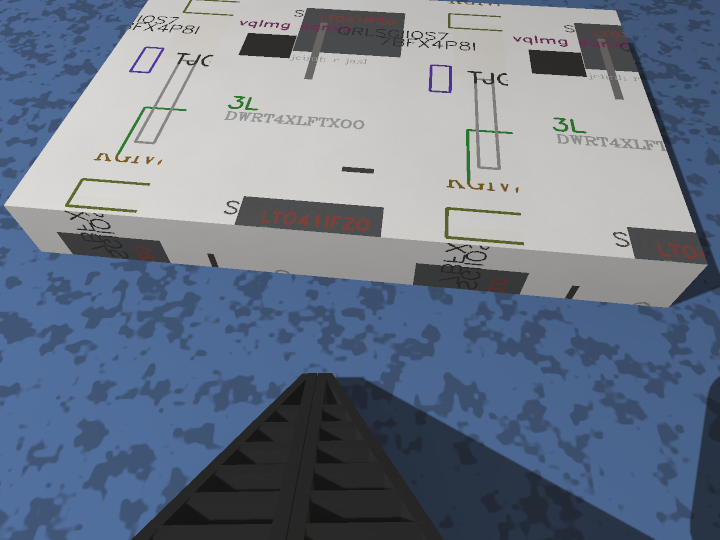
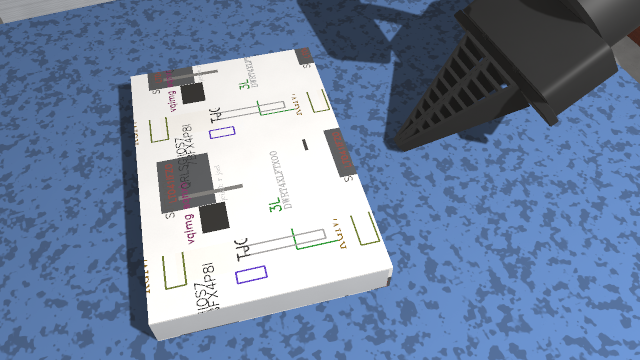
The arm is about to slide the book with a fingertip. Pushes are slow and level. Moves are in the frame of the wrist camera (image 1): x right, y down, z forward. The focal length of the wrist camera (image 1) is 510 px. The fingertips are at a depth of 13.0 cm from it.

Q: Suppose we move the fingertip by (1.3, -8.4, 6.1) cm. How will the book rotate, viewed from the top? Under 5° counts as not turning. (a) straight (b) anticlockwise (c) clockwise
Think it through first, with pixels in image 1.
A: The push goes from (318, 390) to (365, 128).
In image 1, it goes mostly up.
The center of mass is at (364, 115). Projected to the push's height, it's at (364, 127).
The push's line passes through the center of mass.
Pushing up, through the center of mass, slides it with almost no turn.
Answer: a

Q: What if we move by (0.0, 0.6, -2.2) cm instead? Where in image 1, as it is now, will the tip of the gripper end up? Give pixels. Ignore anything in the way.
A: (309, 442)

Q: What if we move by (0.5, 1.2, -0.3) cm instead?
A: (335, 440)

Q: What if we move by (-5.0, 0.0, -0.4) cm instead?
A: (115, 393)

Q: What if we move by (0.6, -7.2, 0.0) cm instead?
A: (341, 106)
